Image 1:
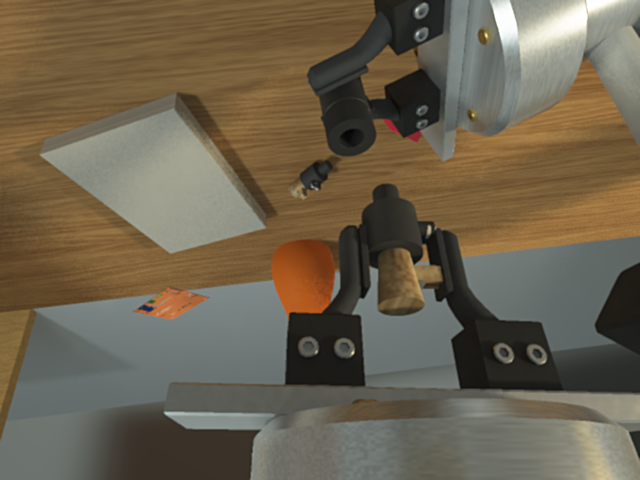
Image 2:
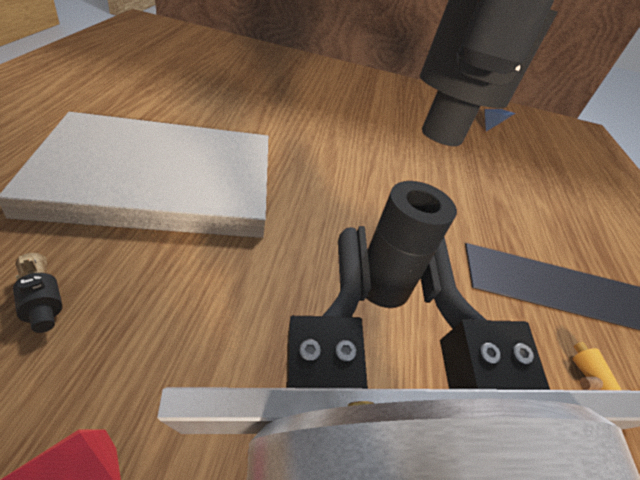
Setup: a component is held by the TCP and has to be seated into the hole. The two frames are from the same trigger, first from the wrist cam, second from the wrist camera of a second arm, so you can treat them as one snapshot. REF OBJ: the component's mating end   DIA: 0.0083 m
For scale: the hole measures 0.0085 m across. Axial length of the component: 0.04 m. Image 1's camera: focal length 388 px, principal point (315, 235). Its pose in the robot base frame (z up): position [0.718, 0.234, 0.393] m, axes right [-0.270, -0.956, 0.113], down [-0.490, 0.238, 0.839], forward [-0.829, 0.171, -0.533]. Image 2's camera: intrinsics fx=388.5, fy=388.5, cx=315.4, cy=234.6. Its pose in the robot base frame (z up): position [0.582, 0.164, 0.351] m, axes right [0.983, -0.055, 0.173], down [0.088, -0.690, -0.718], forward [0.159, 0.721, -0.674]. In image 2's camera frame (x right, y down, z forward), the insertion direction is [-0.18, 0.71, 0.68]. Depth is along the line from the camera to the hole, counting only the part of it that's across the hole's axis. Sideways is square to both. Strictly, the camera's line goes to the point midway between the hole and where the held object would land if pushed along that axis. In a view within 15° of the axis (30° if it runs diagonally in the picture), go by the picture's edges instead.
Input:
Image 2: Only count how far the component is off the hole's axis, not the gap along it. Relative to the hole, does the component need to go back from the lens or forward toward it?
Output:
Back from the lens, 8 mm.

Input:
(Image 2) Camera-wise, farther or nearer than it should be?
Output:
Nearer

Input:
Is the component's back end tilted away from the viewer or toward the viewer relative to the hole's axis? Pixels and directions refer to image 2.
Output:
away

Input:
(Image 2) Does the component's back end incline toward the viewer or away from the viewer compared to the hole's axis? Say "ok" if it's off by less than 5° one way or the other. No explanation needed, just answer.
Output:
away

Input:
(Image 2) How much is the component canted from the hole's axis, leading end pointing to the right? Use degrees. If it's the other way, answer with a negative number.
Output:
0
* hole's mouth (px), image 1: (351, 138)
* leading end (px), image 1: (385, 191)
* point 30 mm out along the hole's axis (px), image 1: (368, 209)
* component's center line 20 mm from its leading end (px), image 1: (392, 244)
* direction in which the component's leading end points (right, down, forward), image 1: [0.00, -0.82, 0.57]
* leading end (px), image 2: (441, 136)
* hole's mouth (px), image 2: (423, 201)
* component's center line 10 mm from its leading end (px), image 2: (464, 85)
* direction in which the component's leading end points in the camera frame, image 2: [-0.23, 0.77, 0.59]
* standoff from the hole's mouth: 20 mm
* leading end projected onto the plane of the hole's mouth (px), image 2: (405, 215)
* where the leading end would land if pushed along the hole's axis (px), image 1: (372, 146)

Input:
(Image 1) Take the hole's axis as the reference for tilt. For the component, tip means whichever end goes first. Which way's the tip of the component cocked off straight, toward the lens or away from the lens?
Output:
Away

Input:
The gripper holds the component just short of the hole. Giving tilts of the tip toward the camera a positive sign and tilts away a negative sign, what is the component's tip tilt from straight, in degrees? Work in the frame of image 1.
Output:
-3°
